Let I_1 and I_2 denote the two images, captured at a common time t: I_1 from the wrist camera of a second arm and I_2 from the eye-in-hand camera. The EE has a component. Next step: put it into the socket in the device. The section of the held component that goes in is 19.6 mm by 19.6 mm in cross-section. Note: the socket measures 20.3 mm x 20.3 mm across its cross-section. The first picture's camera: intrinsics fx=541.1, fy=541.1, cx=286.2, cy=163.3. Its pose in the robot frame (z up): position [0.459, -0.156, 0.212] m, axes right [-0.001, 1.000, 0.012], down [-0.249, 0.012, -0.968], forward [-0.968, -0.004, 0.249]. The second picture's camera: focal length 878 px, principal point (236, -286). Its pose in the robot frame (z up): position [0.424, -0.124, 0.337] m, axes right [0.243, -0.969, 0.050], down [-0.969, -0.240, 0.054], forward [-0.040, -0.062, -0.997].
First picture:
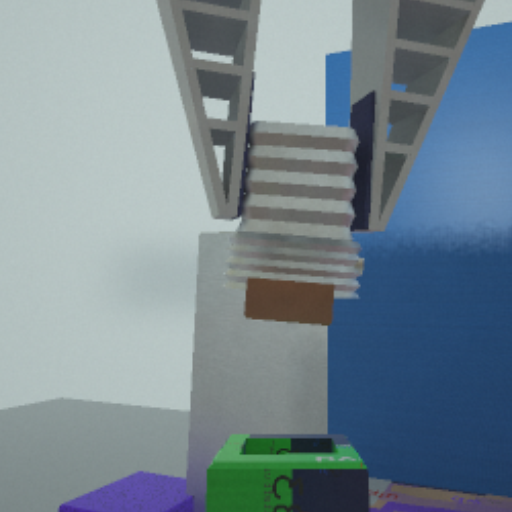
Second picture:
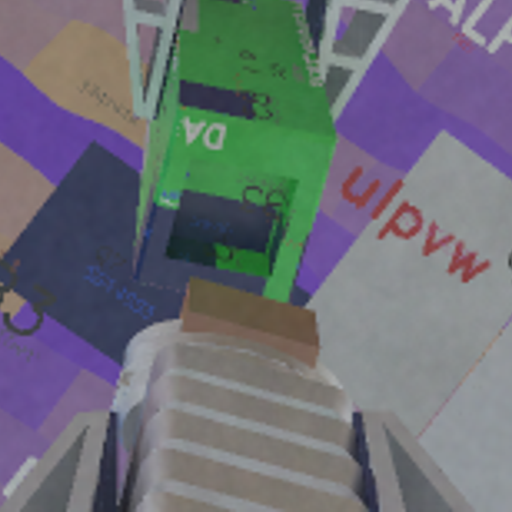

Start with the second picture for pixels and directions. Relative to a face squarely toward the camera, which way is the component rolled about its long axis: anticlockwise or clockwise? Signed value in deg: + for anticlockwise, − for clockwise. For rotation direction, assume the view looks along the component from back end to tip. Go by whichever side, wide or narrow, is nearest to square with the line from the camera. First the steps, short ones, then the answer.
Across its tip, its midline runs from (176, 337) to (294, 370)
Square to the camera, that would run from (174, 353) to (296, 353)
So it's rolled about 16° clockwise
Final answer: -16
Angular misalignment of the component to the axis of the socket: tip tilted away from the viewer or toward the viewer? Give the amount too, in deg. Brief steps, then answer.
Tip at (235, 353)
20 mm back along its center line: (235, 460)
If it were straight, that would be at (242, 484)
The difference has a component of 22.9 px toward the viewer
At about 6.75 px/mm, that's 22.9 / 6.75 = 3.4 mm
Its back end leans asin(3.4 / 20) = 10° that way, so its tip points away from the viewer
Final answer: Away, 10°
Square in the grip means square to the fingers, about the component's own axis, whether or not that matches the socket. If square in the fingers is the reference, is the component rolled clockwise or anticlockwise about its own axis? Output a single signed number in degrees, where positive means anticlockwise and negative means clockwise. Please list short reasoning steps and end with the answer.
Across its tip, its midline runs from (176, 337) to (294, 370)
Square in the fingers, that would run from (174, 353) to (296, 353)
So it's rolled about 16° clockwise
Final answer: -16
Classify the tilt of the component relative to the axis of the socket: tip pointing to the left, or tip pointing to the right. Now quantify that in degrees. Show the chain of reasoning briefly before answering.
Tip at (235, 353)
20 mm back along its center line: (235, 460)
If it were straight, that would be at (242, 484)
The difference has a component of 5.4 px to the left
At about 7.71 px/mm, that's 5.4 / 7.71 = 0.7 mm
Its back end leans asin(0.7 / 20) = 2° that way, so its tip points to the right
Final answer: Right, 2°
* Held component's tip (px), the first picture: (288, 317)
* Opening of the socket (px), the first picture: (289, 445)
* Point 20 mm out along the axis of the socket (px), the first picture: (288, 349)
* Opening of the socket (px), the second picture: (231, 218)
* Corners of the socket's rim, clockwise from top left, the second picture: (190, 157), (298, 179), (270, 278), (164, 257)
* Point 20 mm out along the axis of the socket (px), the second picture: (236, 305)
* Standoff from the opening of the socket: 27.2 mm
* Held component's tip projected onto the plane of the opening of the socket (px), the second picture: (228, 227)
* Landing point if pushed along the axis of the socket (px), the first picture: (289, 444)
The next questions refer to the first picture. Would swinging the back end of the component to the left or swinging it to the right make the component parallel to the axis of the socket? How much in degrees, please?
Left, 5°
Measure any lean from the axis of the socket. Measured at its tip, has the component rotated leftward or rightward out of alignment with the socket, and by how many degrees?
Leftward, 5°
